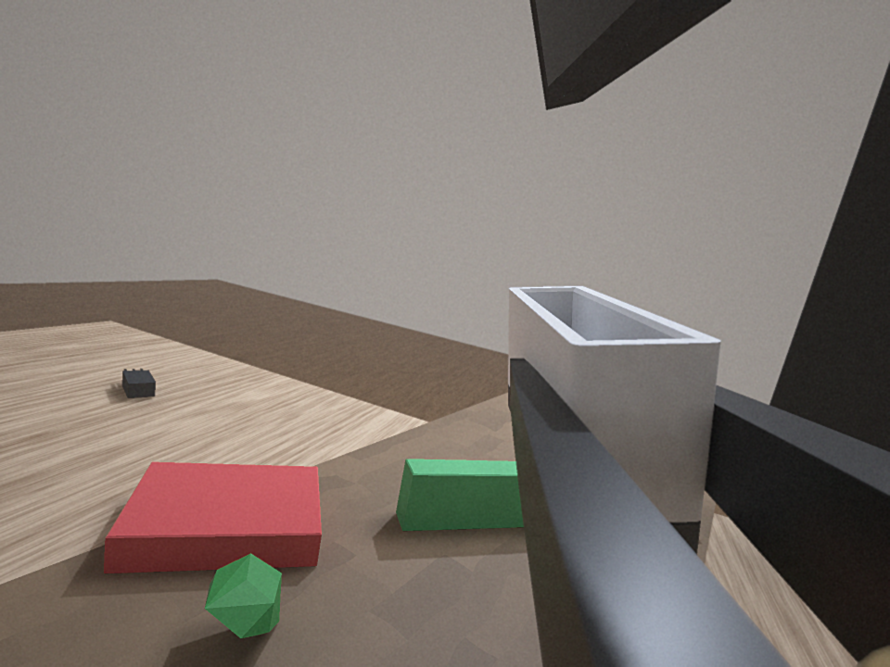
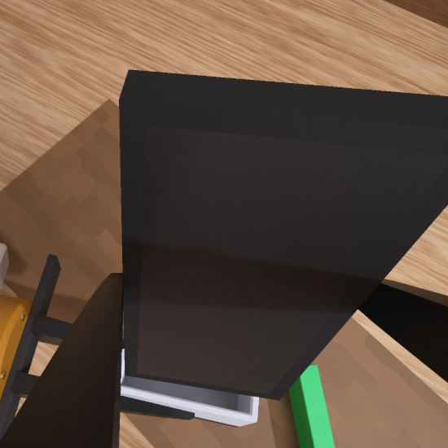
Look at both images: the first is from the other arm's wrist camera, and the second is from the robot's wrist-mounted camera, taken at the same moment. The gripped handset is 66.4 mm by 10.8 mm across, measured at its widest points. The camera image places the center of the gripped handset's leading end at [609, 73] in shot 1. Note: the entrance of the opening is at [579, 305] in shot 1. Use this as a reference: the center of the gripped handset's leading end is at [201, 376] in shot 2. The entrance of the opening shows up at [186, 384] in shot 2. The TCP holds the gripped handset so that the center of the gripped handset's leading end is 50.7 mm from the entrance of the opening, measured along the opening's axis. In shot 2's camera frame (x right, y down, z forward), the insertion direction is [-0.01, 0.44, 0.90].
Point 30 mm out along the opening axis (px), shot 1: [585, 174]
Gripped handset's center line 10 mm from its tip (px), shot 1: [603, 21]
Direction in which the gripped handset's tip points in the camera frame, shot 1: [0.22, 0.94, 0.27]
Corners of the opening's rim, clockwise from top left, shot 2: [126, 356], [252, 384], [250, 413], [120, 384]
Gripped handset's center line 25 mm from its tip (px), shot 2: [210, 351]
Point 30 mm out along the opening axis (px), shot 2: [195, 374]
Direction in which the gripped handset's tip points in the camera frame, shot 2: [0.00, 0.61, 0.79]
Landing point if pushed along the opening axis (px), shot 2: [185, 392]
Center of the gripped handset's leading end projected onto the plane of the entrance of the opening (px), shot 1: [597, 305]
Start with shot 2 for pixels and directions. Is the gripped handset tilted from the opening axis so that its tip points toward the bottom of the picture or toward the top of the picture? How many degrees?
Down, 12°
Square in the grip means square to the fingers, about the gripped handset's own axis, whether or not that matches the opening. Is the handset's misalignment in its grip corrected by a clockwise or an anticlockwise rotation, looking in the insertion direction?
Anticlockwise
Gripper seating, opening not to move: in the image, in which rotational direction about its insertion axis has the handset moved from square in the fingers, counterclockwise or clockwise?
Clockwise
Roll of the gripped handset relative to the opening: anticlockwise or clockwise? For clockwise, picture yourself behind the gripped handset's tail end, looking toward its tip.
Anticlockwise
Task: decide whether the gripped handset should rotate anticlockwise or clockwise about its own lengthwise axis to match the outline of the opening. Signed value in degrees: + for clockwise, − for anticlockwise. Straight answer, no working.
2
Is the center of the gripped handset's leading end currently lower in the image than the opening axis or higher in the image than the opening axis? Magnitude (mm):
Lower, 4 mm
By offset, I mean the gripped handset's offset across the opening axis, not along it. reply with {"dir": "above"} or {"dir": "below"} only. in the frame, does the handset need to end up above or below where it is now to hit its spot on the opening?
{"dir": "above"}
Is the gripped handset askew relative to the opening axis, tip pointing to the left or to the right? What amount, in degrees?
Right, 1°
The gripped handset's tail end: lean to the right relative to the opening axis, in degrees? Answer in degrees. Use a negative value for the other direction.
-1
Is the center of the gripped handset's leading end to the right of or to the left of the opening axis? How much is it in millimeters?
Left, 1 mm
